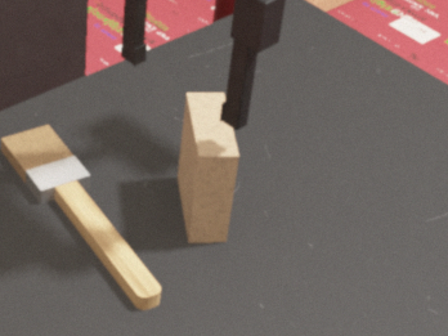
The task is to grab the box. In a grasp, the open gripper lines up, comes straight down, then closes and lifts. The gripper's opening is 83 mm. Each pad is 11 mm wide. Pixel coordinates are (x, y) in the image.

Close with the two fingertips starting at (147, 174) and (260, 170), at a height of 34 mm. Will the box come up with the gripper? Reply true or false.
true
